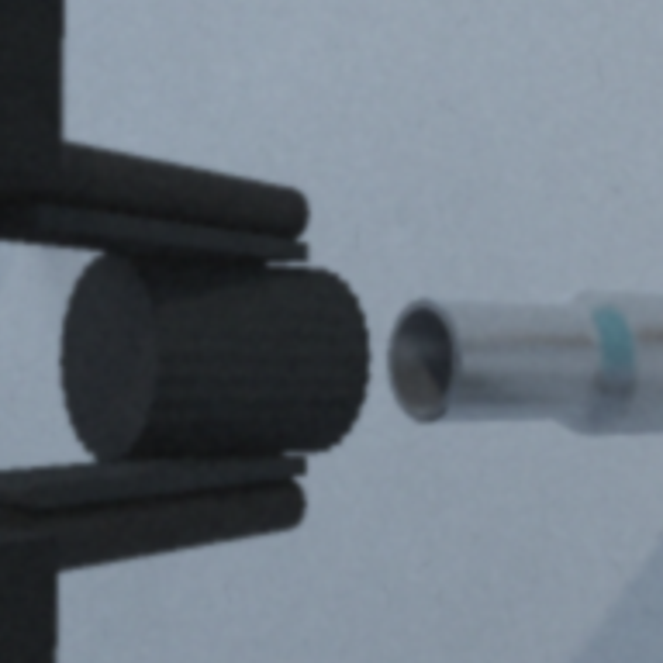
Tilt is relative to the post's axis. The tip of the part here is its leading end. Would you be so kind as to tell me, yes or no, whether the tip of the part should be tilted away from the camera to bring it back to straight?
No
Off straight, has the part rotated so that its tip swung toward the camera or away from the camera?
Away from the camera
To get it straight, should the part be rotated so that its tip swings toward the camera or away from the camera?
Toward the camera
